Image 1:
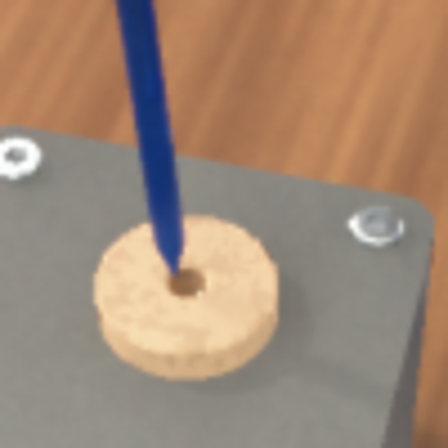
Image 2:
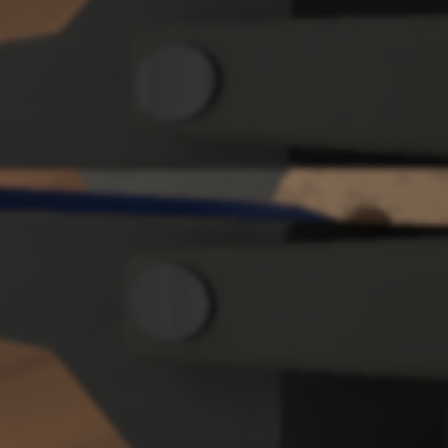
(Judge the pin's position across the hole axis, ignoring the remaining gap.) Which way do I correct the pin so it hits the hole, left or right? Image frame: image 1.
right
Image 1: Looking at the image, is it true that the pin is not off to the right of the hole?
Yes
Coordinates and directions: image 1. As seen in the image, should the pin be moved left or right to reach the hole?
Right
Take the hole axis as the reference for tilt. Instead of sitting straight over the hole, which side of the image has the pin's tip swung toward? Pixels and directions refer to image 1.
Right
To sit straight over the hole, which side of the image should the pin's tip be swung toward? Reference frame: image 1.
Left
